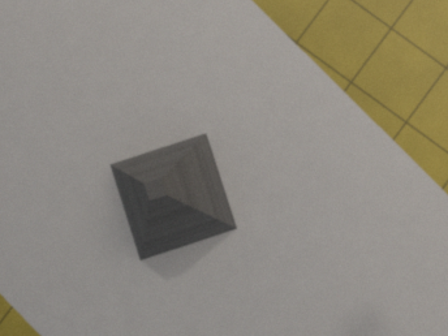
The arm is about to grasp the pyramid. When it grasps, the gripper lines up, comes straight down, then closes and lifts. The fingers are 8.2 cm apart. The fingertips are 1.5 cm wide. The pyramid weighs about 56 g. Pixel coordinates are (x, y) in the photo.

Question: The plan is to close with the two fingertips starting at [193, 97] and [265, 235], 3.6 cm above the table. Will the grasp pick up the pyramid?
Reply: No
